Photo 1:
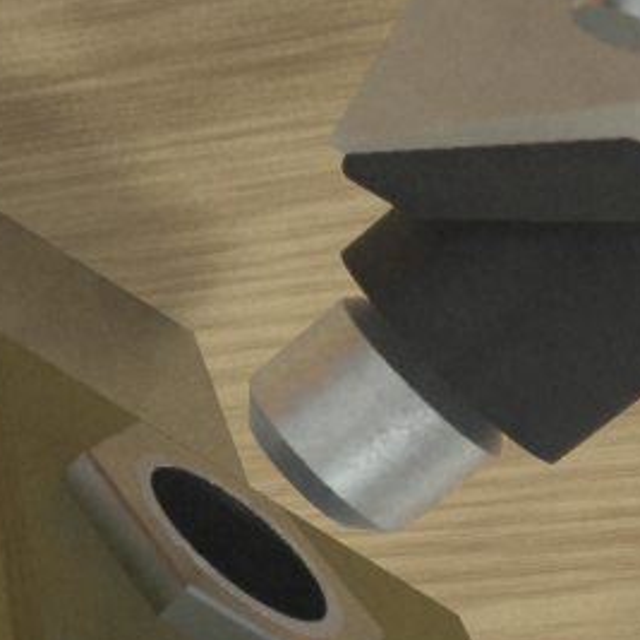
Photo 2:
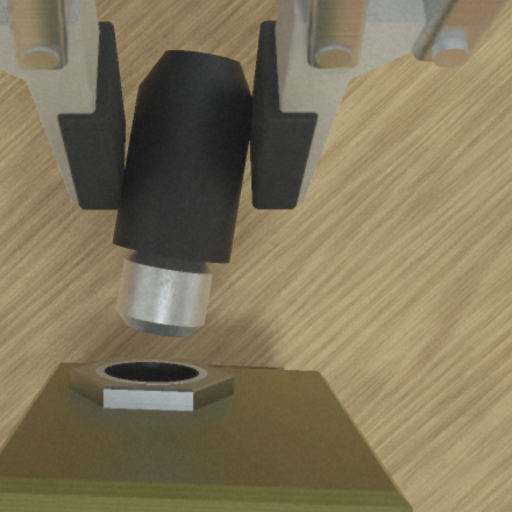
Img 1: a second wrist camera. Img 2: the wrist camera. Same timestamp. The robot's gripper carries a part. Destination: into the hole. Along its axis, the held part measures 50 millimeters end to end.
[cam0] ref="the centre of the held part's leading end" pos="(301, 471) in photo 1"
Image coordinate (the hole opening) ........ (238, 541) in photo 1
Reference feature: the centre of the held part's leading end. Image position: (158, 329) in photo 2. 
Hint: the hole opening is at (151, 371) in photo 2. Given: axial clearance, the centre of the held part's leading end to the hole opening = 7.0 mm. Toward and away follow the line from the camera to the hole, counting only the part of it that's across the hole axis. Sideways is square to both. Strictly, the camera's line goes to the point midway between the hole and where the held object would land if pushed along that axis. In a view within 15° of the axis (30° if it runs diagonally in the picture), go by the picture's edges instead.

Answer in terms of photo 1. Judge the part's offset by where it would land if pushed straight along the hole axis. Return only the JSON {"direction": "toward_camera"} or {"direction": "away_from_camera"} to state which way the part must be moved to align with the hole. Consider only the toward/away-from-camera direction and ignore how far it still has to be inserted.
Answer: {"direction": "toward_camera"}
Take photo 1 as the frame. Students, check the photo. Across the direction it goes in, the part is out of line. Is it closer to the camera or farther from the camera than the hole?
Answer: Farther
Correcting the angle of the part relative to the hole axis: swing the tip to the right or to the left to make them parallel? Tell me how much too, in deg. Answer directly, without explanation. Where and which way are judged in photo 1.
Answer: Right, 7 degrees
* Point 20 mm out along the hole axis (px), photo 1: (417, 357)
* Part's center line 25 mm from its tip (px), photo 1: (569, 254)
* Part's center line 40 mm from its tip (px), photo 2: (194, 109)
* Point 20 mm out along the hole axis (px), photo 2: (155, 257)
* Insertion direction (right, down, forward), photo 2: [-0.03, 1.00, -0.05]
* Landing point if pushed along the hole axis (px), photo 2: (156, 369)
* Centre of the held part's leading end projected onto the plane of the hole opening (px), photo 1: (241, 532)
